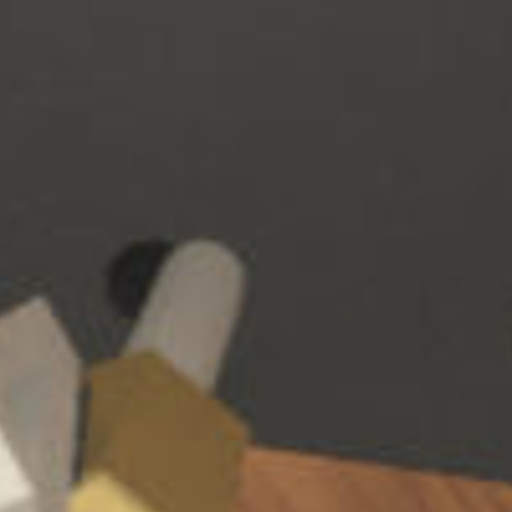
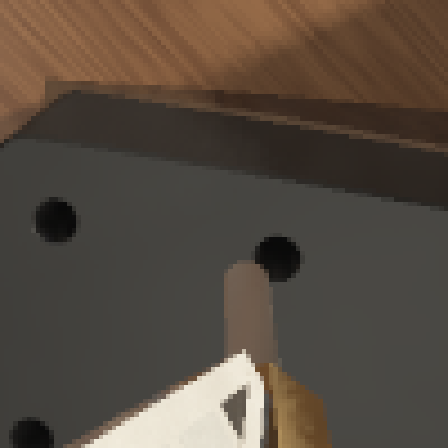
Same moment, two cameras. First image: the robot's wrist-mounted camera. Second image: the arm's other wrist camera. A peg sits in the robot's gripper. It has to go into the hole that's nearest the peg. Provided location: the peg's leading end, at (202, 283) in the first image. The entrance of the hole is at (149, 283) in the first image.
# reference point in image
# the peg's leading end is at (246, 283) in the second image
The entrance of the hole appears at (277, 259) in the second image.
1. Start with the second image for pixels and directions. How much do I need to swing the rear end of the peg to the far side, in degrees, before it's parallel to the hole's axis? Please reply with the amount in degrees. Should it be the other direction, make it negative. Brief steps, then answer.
Tip at (246, 283)
20 mm back along its center line: (250, 331)
If it were straight, that would be at (231, 325)
The difference has a component of 0.6 px to the far side
At about 6.65 px/mm, that's 0.6 / 6.65 = 0.1 mm
Its rear end leans asin(0.1 / 20) = 0° that way
So: 0

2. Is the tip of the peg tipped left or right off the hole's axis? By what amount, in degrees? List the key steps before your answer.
Tip at (246, 283)
20 mm back along its center line: (250, 331)
If it were straight, that would be at (231, 325)
The difference has a component of 20.3 px right
At about 7.07 px/mm, that's 20.3 / 7.07 = 2.9 mm
Its rear end leans asin(2.9 / 20) = 8° that way, so its tip points left
So: Left, 8 degrees

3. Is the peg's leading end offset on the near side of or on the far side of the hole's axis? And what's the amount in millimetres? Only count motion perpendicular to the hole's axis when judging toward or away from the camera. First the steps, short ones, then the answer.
The second image: tip at (246, 283), hole at (277, 259)
The first image: tip at (202, 283), hole at (149, 283)
Let g be the gap along the axis, d the offset away from the second image's camera, and s the offset to the right in the second image
s ≈ -3.4 mm
In the second image it looks 4.9 mm out along the axis: 0.3 g + 0.96 d + 0.02 s = 4.9
In the first image it looks 0.3 mm out along the axis: 0.29 g - 0.88 d - 0.37 s = 0.3
Solving: g = 6.4 mm, d = 3.2 mm
So: Far side, 3.2 mm
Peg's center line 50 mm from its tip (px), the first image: (131, 466)
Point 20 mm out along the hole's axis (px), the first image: (155, 357)
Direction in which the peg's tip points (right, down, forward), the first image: [0.08, -0.33, 0.94]
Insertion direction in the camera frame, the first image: [-0.06, -0.38, 0.92]
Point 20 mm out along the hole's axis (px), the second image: (265, 298)
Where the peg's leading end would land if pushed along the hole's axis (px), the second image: (250, 270)
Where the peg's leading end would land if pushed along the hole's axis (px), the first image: (198, 260)

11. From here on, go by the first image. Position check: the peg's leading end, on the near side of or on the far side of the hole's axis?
Near side

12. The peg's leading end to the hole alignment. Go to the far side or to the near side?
Far side

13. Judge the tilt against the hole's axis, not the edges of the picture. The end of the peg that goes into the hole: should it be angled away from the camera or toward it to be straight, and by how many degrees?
Toward the camera, 4°
